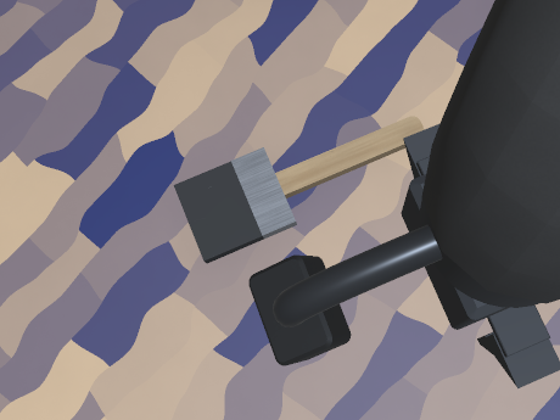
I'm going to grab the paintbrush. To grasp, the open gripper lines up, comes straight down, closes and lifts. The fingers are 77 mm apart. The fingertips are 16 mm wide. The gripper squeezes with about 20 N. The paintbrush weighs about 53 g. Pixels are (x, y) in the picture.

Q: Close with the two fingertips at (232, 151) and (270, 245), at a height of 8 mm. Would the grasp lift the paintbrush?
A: Yes.
